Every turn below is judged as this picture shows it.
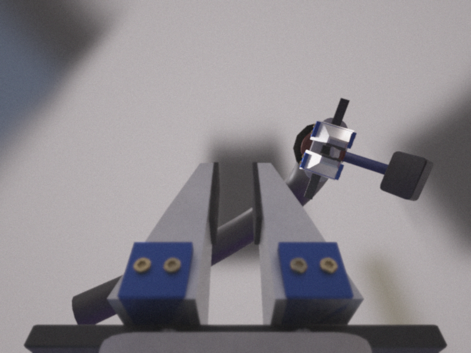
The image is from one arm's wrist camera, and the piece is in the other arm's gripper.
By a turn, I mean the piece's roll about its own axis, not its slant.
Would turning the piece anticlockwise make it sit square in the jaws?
no
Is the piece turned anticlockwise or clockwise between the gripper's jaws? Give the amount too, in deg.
19° anticlockwise
